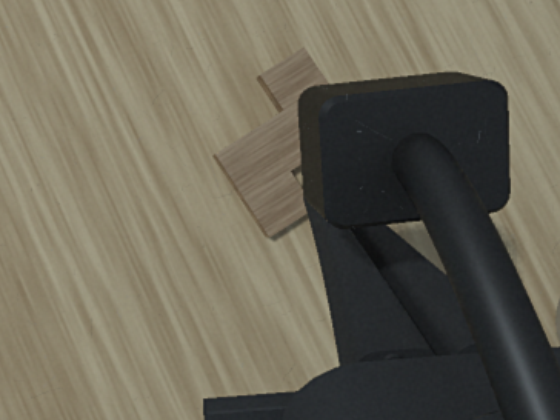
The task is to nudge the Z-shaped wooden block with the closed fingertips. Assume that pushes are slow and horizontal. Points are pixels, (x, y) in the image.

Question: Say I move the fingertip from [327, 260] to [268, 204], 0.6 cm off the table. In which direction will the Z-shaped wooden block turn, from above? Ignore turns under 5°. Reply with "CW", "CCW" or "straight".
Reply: CW
